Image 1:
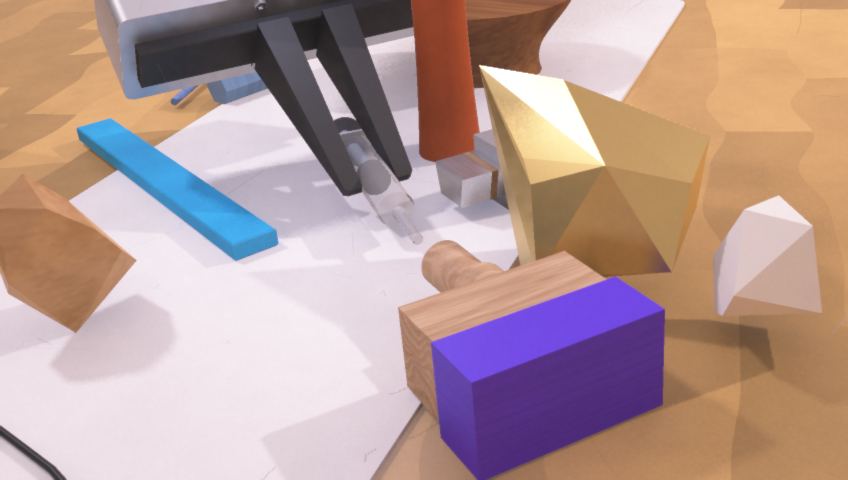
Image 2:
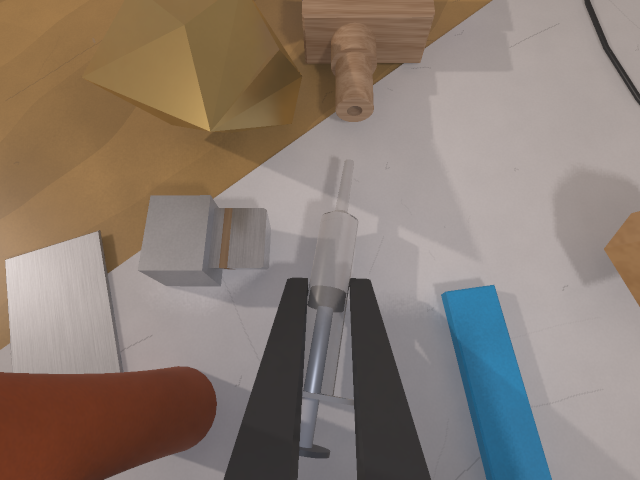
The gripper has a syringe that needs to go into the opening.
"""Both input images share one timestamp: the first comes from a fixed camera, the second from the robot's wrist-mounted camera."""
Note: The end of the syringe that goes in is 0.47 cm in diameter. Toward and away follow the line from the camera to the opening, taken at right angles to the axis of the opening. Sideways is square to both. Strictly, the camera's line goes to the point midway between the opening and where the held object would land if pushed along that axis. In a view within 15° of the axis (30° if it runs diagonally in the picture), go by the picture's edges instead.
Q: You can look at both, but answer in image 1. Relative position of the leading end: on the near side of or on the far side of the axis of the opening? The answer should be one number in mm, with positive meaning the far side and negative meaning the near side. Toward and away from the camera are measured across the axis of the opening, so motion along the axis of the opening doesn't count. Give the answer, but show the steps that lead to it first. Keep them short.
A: Image 1: leading end at (417, 239), opening at (442, 261)
Image 2: leading end at (349, 162), opening at (354, 111)
Let g be the gap along the axis, d the offset away from image 1's camera, and s the offset downward in image 1
s ≈ -0.4 mm
In image 1 it looks 11.1 mm out along the axis: 0.61 g - 0.79 d = 11.1
In image 2 it looks 18.7 mm out along the axis: 0.79 g + 0.45 d + 0.42 s = 18.7
Solving: g = 22.1 mm, d = 3.0 mm
Answer: 3.0
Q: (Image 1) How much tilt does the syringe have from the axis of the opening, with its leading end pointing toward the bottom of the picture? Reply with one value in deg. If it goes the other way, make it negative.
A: 8
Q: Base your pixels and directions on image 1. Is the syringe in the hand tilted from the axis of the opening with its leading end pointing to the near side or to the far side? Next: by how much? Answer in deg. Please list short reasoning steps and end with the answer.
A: Leading end at (417, 239)
50 mm back along its center line: (377, 182)
If it were straight, that would be at (358, 190)
The difference has a component of 7.9 px to the far side
At about 2.27 px/mm, that's 7.9 / 2.27 = 3.5 mm
Its tail end leans asin(3.5 / 50) = 4° that way, so its leading end points to the near side
Answer: near side, 4 degrees
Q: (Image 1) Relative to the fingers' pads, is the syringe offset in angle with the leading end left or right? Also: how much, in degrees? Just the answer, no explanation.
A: left, 9 degrees
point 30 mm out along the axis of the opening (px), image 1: (401, 227)
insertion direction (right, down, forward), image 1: [0.45, 0.37, -0.81]
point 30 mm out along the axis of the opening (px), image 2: (355, 177)
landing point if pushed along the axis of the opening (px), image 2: (348, 114)
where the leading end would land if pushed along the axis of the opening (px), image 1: (449, 265)
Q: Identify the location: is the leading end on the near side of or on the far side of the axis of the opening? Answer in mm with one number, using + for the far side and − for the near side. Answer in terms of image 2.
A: 2.0
